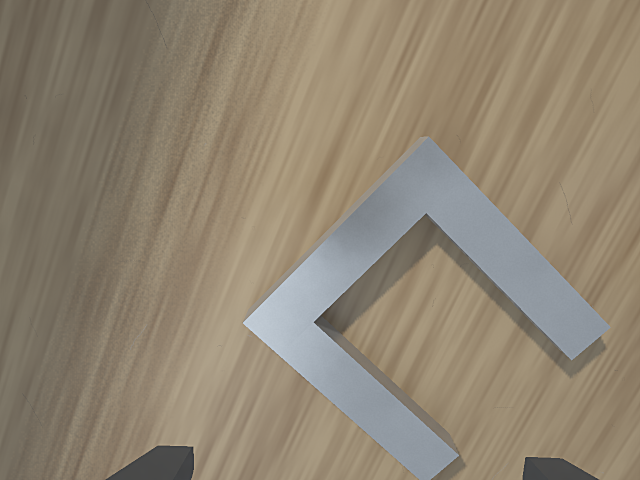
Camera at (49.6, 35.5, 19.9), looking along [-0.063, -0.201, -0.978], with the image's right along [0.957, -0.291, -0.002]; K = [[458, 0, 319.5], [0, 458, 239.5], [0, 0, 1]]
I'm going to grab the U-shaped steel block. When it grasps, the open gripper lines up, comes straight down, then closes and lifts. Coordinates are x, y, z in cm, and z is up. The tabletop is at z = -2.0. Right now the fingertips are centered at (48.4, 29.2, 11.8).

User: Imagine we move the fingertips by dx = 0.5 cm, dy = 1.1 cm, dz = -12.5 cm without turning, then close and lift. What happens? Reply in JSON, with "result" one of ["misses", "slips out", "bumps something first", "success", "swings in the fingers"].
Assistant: {"result": "slips out"}

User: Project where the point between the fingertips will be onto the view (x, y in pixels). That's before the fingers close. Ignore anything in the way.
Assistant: (340, 256)

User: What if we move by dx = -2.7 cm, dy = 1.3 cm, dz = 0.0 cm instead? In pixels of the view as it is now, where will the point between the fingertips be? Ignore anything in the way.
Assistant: (214, 442)

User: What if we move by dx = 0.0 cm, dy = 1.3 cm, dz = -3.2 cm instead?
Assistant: (335, 337)

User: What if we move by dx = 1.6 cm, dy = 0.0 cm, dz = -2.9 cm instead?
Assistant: (409, 370)

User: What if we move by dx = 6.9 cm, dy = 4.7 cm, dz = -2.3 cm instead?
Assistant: (591, 135)

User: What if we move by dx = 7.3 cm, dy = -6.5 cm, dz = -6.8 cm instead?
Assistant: (585, 433)
